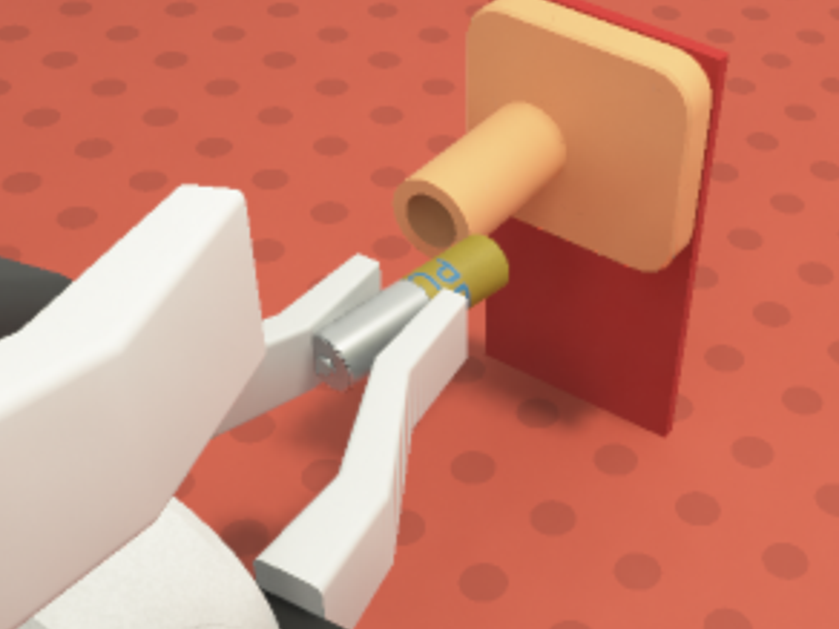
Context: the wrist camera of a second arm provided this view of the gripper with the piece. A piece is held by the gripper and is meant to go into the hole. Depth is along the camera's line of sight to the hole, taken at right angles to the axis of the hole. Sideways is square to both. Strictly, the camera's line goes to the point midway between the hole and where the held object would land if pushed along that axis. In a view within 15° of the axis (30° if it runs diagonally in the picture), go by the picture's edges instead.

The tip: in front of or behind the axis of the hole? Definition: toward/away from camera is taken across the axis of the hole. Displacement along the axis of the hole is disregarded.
In front
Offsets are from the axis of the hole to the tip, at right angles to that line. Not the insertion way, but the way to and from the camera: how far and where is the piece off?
9.5 mm too close to the camera
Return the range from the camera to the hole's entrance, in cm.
32.4 cm
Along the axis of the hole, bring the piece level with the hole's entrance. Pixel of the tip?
(493, 255)
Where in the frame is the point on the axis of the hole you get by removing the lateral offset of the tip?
(424, 226)
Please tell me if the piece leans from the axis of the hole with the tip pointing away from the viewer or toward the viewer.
Toward
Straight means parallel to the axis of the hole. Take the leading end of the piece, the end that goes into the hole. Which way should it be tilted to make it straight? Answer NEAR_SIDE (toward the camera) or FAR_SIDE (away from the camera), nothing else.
FAR_SIDE
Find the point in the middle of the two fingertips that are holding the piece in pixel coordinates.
(411, 306)
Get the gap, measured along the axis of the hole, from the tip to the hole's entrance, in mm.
2.5
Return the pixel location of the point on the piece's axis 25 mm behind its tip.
(411, 309)
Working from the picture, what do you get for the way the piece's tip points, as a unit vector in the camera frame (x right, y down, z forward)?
[0.60, -0.49, 0.63]
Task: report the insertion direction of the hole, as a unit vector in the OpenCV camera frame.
[0.48, -0.56, 0.67]
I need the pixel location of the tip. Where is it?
(487, 260)
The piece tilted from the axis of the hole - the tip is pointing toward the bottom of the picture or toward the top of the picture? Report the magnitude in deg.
7° down
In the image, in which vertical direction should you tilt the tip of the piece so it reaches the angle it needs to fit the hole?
Up
